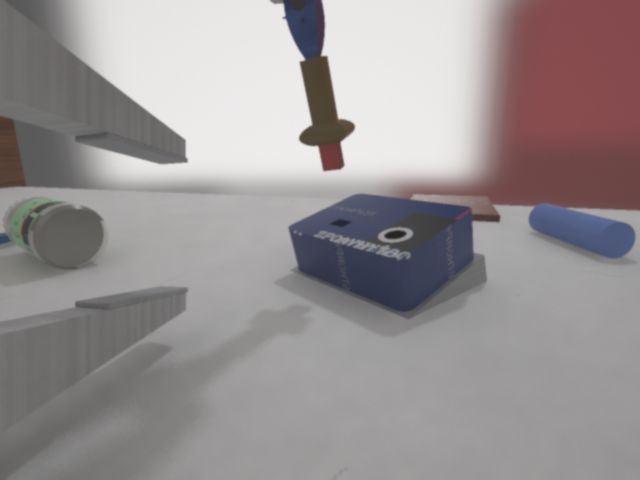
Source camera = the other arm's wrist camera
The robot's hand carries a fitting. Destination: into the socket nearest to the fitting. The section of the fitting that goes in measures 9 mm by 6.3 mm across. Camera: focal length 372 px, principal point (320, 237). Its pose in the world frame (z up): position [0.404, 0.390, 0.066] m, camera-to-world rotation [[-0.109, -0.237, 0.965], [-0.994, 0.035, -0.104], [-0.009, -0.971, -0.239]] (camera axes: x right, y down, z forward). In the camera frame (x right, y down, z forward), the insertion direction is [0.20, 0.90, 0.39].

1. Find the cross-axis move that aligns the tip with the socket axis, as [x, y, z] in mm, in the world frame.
[0.5, 1.7, -0.3]

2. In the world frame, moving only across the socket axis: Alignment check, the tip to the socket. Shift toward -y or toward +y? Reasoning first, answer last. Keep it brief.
Move to the right ≈ -1.8 mm, along [-0.13, -0.97, 0.19]
Move further from the camera ≈ 0.3 mm, along [0.98, -0.10, 0.16]
y: -1.8 × -0.97 + 0.3 × -0.1 = 1.7 mm
Answer: +y

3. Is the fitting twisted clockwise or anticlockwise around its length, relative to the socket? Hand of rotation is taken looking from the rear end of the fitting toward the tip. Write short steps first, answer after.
Across its tip, its midline runs from (325, 169) to (342, 167)
Matched to the socket, that would run from (328, 168) to (340, 169)
So it's rolled about 28° anticlockwise
Answer: anticlockwise

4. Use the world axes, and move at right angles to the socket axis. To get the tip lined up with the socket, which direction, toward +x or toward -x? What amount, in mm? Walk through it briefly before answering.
Move to the right ≈ -1.8 mm, along [-0.13, -0.97, 0.19]
Move further from the camera ≈ 0.3 mm, along [0.98, -0.10, 0.16]
x: -1.8 × -0.13 + 0.3 × 0.98 = 0.5 mm
Answer: +x, 0.5 mm

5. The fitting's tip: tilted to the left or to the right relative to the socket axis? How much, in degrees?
0°

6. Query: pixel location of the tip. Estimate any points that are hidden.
(334, 168)

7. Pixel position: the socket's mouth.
(340, 223)

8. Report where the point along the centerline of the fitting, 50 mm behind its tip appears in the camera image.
(312, 52)

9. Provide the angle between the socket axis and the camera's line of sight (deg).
69°

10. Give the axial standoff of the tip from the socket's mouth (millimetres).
27.4 mm

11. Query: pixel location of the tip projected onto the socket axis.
(330, 169)

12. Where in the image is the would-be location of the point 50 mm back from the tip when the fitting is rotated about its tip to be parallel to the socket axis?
(312, 52)

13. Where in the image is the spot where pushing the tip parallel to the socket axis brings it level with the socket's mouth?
(344, 222)
